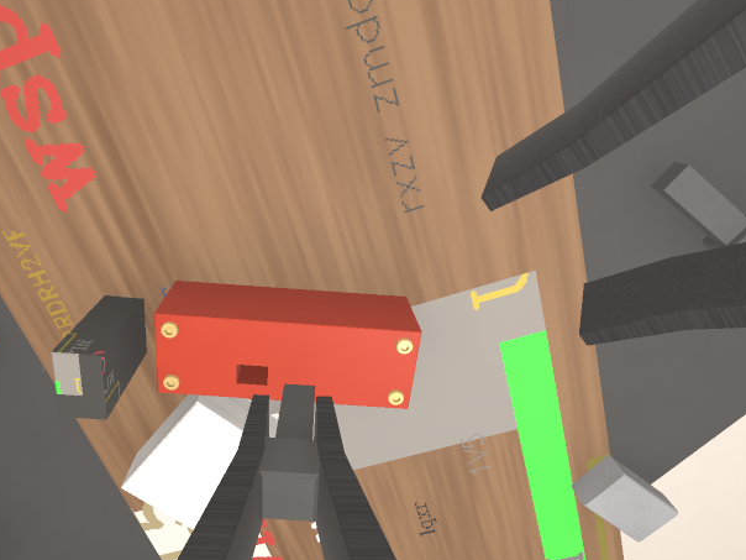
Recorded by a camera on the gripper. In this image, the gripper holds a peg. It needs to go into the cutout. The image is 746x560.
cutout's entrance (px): (252, 375)
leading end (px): (299, 394)
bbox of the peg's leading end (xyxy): [283, 383, 315, 404]
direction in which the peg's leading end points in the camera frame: [0.05, -0.33, 0.94]
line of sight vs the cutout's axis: 33°
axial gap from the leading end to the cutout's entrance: 10.3 mm
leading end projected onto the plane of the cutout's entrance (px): (300, 377)
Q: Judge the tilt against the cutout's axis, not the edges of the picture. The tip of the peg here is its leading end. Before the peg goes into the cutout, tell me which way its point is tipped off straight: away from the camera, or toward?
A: Away
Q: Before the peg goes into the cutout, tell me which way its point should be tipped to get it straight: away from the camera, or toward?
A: Toward
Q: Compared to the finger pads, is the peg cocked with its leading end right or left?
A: right
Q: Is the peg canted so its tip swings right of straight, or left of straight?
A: Right
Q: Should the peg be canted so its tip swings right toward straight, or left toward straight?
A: Left
